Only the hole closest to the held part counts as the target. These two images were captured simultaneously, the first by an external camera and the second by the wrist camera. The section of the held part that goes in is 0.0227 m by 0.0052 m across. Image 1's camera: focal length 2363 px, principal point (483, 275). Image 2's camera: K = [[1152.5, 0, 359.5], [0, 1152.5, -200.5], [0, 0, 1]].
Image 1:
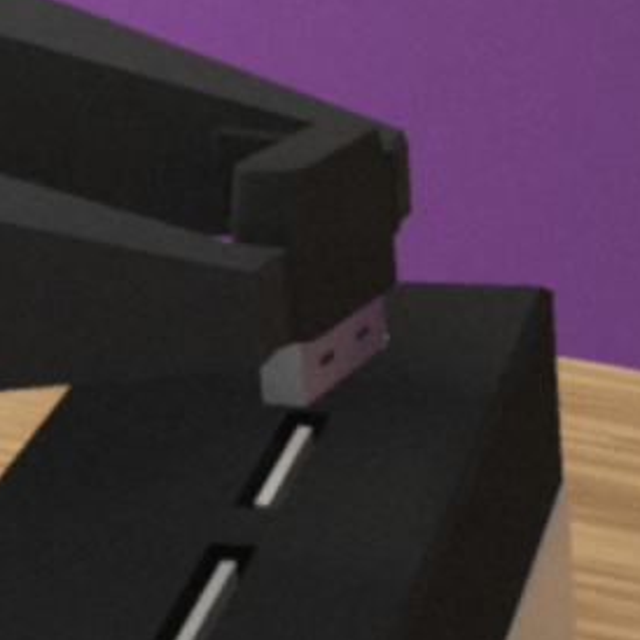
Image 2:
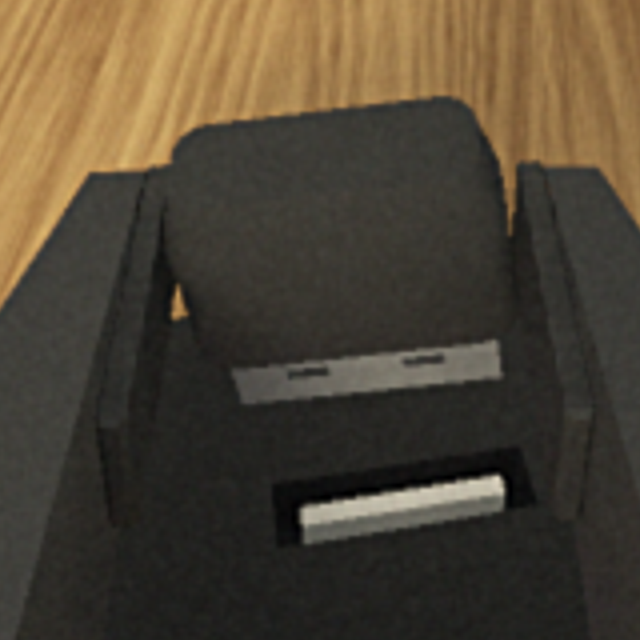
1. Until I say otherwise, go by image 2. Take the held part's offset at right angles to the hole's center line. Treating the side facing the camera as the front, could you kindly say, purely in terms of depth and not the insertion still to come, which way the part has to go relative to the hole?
Toward the front

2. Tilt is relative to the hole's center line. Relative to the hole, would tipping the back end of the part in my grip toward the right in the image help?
Yes

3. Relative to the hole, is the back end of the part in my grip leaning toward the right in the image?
No

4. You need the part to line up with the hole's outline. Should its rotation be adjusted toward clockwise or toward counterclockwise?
It should be adjusted toward counterclockwise.

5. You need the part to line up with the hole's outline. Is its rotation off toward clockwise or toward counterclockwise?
It's off toward clockwise.

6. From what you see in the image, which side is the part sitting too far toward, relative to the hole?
The left

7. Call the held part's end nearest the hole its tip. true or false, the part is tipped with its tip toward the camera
false
